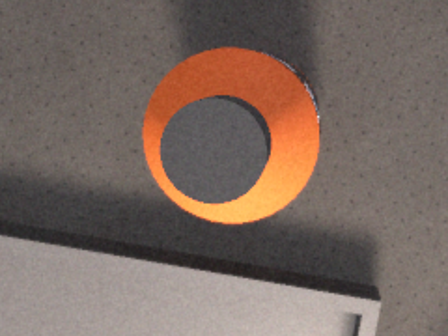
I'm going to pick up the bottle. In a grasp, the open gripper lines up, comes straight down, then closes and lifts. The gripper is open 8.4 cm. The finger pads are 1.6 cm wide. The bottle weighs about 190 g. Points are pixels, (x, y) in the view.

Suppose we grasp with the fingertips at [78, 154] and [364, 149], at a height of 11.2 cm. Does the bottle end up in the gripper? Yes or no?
Yes
